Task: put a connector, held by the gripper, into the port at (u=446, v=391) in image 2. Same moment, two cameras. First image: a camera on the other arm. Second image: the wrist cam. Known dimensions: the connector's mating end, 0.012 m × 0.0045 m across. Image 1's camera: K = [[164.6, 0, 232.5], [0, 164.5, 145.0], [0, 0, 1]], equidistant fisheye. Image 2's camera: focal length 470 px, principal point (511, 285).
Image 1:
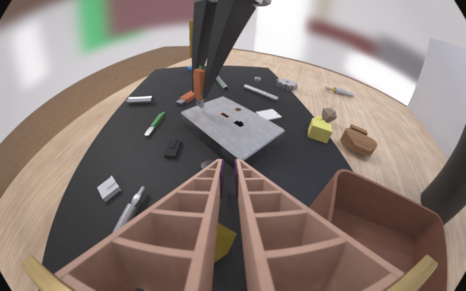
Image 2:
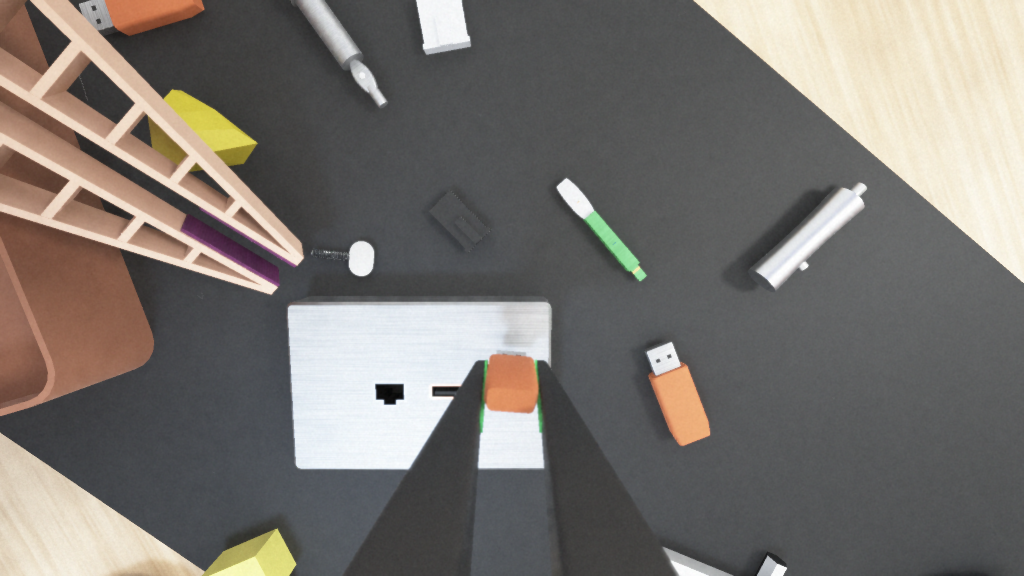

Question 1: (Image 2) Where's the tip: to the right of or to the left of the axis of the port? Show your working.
Tip at (511, 356), port at (446, 391)
Gap along the axis ≈ 7.4 mm
Pushed straight in, it lands at (511, 351)
Its miss has a component of 54.3 px to the right
Scale that way ≈ 2.39 px/mm
Offset = 54.3 / 2.39 = 22.7 mm
=> Right
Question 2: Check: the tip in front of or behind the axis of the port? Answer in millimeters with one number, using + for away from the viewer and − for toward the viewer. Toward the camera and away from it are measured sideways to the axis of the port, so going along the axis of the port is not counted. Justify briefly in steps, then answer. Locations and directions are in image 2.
Image 2: tip at (511, 356), port at (446, 391)
Image 1: tip at (200, 106), port at (224, 115)
Let g be the gap along the axis, d the offset away from image 2's camera, and s the offset to the right in image 2
s ≈ 22.7 mm
In image 2 it looks -21.9 mm out along the axis: 0.35 g + 0.92 d - 0.15 s = -21.9
In image 1 it looks 10.9 mm out along the axis: 0.85 g + 0.25 d + 0.46 s = 10.9
Solving: g = 7.3 mm, d = -22.9 mm
=> -22.9
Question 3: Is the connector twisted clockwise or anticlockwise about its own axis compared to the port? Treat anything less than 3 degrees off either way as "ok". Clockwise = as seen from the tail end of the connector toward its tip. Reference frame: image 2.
Clockwise
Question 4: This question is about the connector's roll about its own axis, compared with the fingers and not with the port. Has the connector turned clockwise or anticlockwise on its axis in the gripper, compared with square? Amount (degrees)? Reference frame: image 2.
Clockwise, 5 degrees
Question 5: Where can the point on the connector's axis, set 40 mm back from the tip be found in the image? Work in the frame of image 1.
(199, 75)
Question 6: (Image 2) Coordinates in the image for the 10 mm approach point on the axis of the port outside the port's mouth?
(442, 400)
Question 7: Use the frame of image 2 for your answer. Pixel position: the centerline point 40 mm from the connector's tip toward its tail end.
(511, 393)
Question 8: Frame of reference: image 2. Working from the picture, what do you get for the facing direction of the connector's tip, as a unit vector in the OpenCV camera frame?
[0.00, -0.14, 0.99]
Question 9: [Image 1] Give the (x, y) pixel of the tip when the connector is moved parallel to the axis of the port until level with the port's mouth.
(200, 111)
